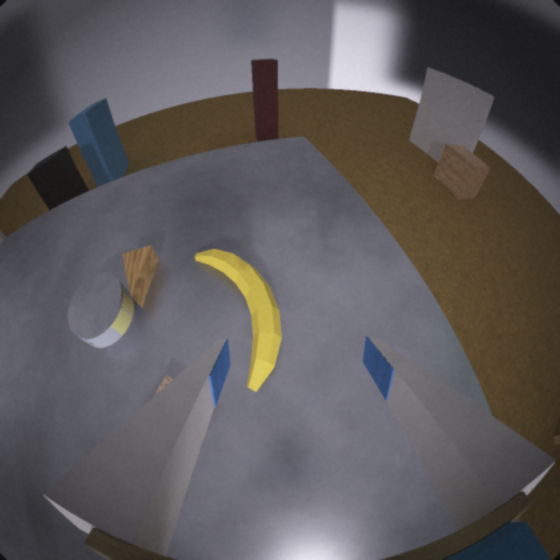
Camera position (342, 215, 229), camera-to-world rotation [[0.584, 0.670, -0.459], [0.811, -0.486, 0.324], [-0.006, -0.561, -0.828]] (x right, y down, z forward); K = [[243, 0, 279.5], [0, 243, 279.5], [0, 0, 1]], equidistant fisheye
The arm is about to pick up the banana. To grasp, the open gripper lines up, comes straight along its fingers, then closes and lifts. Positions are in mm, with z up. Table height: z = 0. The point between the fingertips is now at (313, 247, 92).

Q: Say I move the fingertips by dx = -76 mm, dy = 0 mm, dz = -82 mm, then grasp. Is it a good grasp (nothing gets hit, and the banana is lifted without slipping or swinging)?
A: Yes.

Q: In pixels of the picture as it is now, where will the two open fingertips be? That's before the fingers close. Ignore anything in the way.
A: (208, 316) and (287, 316)

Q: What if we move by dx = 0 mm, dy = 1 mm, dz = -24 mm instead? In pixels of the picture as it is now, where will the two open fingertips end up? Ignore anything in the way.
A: (237, 361) and (355, 358)

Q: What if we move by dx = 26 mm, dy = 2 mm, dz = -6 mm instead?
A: (257, 386) and (389, 379)
